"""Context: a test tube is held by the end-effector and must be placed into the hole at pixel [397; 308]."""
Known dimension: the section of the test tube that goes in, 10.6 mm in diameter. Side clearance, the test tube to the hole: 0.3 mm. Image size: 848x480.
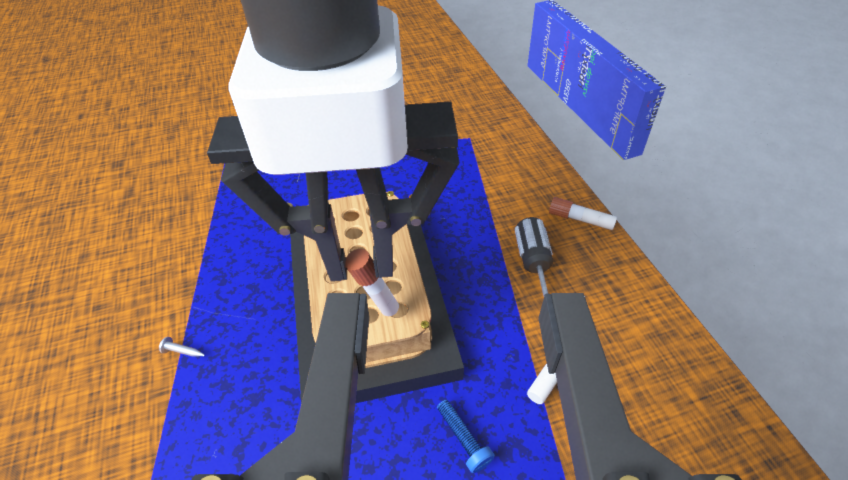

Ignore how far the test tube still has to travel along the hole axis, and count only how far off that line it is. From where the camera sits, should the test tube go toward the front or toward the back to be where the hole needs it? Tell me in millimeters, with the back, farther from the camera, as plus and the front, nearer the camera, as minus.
+7 mm
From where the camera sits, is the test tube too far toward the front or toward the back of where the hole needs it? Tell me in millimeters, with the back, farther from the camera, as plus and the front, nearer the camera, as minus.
-7 mm
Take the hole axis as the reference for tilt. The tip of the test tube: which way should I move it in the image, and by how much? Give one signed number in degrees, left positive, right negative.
16.0°
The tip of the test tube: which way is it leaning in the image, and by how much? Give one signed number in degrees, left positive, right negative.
-16.0°
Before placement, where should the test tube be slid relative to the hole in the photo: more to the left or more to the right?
It should be slid more to the right.
